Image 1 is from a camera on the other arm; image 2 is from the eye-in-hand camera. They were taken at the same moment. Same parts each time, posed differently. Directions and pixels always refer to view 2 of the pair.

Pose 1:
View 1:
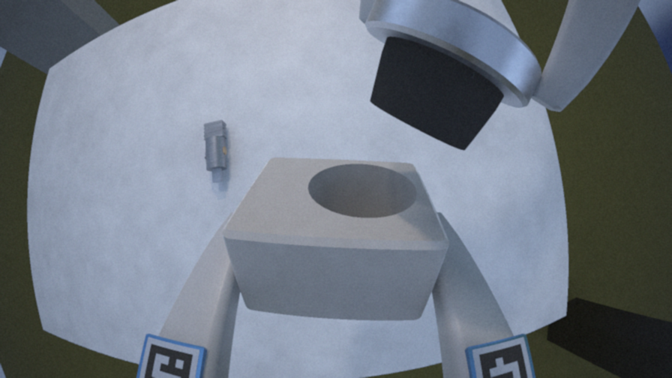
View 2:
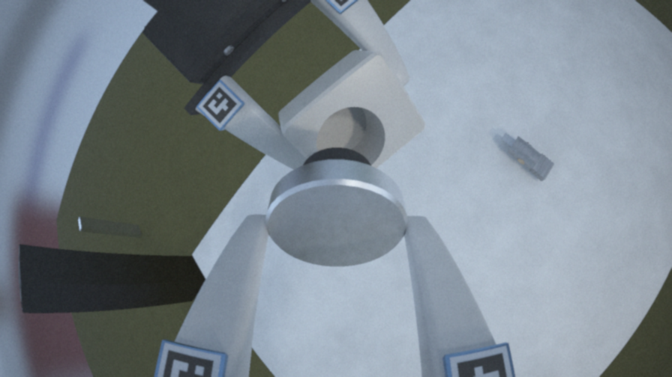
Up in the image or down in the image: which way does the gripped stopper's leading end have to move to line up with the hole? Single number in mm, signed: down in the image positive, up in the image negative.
-5.2
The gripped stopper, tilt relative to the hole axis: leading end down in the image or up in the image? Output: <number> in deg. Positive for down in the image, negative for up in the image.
-15
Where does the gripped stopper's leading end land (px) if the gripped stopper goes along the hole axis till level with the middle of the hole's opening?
(325, 155)
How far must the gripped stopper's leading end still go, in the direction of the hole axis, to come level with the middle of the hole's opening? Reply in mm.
19.9 mm

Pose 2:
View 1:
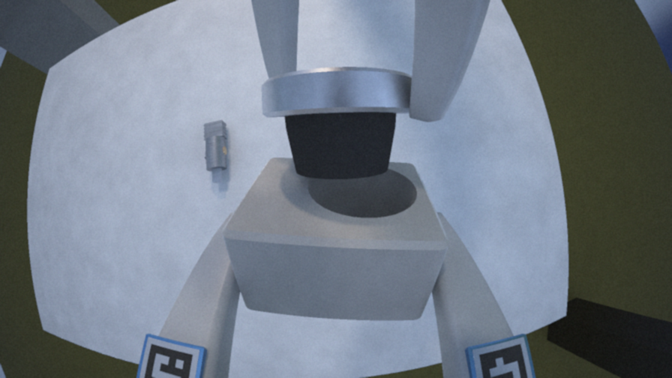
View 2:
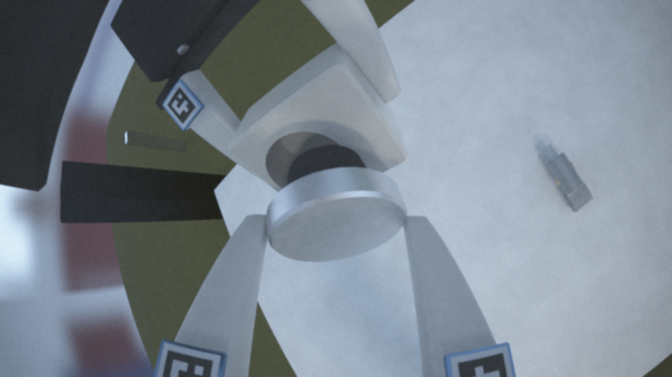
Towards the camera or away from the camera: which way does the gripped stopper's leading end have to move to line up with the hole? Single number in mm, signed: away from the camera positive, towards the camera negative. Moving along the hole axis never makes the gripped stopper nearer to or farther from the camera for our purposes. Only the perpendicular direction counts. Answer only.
1.7
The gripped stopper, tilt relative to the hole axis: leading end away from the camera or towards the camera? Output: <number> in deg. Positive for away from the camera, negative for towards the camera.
-8
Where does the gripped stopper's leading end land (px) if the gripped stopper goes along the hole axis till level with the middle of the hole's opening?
(326, 165)
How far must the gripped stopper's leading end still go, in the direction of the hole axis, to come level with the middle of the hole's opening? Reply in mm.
3.5 mm
